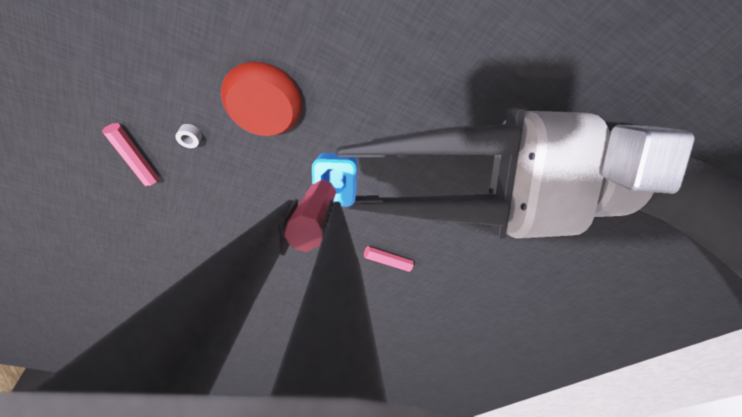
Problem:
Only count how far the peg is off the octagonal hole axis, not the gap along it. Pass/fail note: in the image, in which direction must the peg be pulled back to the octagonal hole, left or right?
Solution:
Right
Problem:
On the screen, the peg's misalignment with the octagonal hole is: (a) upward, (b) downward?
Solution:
(a) upward
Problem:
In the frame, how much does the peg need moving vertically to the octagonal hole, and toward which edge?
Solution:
1 mm, toward the bottom edge
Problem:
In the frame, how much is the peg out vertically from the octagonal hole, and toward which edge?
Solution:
1 mm, toward the top edge
